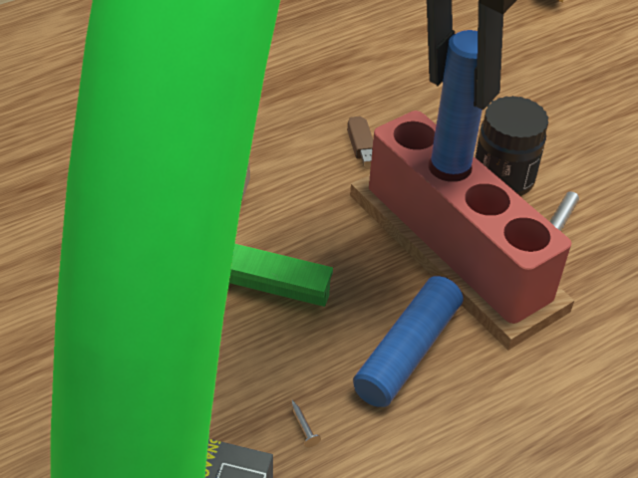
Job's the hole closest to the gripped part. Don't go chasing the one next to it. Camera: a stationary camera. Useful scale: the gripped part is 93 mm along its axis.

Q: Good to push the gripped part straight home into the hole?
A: Yes. It's lined up and straight, so slide it straight in.

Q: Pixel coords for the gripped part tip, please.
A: (451, 162)

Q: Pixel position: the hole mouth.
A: (450, 166)

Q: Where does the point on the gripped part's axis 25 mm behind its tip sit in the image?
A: (456, 132)

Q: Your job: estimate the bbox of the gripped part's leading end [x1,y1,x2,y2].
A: [434, 150, 468, 173]

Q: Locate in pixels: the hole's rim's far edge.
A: (452, 151)

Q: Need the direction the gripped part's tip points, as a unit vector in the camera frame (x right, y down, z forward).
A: [-0.03, 0.68, 0.73]

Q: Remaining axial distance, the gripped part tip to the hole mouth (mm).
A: 3.5 mm

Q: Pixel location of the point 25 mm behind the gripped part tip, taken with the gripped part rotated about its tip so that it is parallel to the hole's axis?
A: (456, 132)

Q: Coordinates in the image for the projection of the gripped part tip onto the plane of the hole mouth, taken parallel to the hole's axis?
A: (450, 166)
